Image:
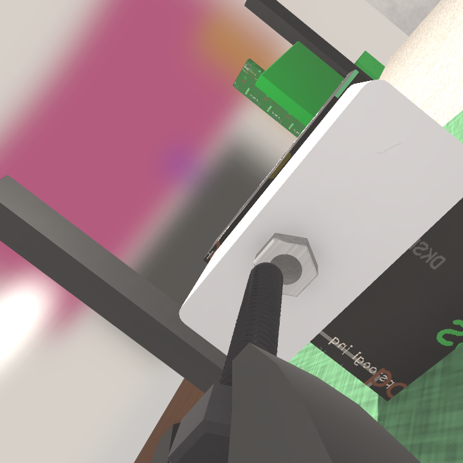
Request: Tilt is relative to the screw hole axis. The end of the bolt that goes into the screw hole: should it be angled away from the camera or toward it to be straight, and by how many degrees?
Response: Toward the camera, 2°

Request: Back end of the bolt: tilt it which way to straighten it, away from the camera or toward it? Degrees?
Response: Away from the camera, 2°

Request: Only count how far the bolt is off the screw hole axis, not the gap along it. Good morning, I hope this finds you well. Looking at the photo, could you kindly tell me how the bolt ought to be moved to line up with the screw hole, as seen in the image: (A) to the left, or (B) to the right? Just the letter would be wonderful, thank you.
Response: B

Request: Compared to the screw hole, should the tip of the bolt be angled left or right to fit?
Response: Right.

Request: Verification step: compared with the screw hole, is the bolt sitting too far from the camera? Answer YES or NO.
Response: NO
